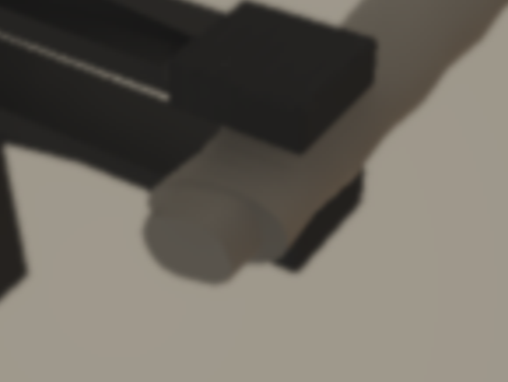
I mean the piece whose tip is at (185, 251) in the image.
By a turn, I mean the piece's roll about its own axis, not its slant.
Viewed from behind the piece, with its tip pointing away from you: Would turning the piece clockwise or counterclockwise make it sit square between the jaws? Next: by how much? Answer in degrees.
counterclockwise, 15 degrees
